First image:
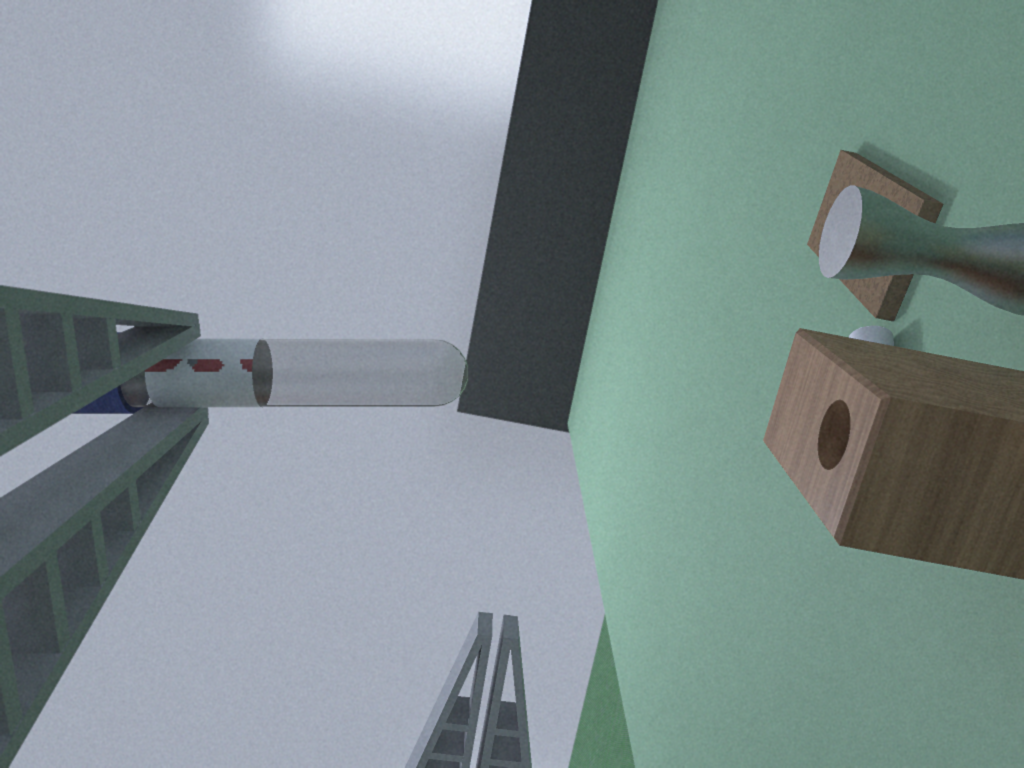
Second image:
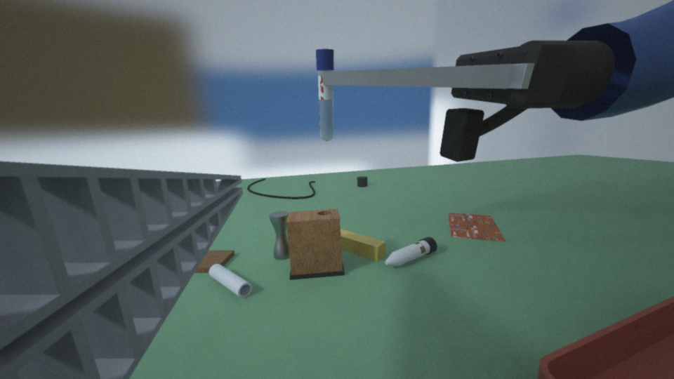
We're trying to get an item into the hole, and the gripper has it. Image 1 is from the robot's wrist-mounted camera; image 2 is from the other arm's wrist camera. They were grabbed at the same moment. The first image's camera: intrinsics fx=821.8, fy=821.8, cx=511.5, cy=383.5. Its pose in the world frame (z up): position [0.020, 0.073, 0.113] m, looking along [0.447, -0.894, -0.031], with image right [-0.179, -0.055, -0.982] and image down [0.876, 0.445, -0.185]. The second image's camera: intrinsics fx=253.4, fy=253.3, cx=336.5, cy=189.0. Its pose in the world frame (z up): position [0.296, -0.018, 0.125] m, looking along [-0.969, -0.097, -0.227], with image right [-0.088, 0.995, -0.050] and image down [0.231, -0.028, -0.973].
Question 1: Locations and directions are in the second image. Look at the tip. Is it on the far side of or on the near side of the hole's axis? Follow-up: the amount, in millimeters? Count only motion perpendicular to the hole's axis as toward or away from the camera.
0.8 mm to the far side
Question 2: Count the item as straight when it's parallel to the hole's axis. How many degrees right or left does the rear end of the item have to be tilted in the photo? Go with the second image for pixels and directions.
2° left.
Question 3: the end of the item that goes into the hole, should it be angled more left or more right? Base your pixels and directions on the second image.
right
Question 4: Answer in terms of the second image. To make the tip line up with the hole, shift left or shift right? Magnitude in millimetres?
6.2 mm left
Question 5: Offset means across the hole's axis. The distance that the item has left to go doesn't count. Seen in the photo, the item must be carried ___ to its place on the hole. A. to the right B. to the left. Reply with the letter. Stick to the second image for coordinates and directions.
B
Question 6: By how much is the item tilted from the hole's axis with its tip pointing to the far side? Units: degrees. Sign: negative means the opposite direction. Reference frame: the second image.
11
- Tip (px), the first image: [467, 372]
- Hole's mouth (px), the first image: [833, 434]
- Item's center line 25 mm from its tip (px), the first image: [313, 372]
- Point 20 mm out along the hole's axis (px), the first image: [720, 413]
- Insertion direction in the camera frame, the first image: [0.98, 0.18, 0.03]
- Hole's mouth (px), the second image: [324, 213]
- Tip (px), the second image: [327, 140]
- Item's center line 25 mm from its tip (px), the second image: [326, 109]
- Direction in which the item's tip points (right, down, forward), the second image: [0.01, 0.92, 0.40]
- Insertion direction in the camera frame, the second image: [0.05, 0.97, 0.23]
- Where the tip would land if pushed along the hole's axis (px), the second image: [331, 212]
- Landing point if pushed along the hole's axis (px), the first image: [847, 444]
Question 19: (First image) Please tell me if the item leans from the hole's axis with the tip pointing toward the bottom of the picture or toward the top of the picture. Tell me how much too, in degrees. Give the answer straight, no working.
11° up
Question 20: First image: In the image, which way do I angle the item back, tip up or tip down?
Tip down
